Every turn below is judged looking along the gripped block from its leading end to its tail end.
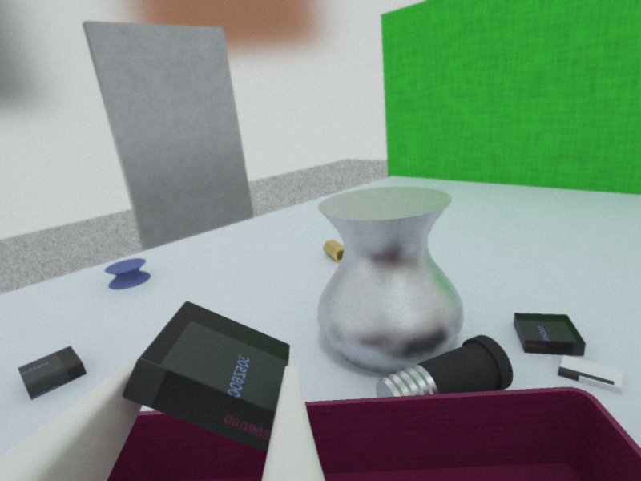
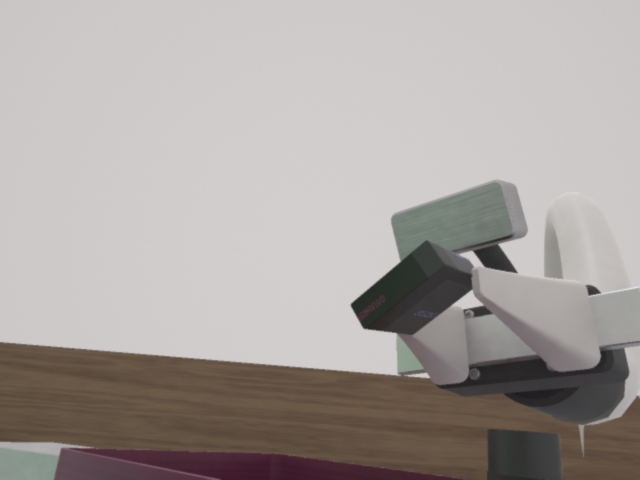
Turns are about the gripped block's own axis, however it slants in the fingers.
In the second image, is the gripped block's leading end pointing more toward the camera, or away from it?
toward

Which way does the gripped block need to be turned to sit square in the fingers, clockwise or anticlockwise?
clockwise

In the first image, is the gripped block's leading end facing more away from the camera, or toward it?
away
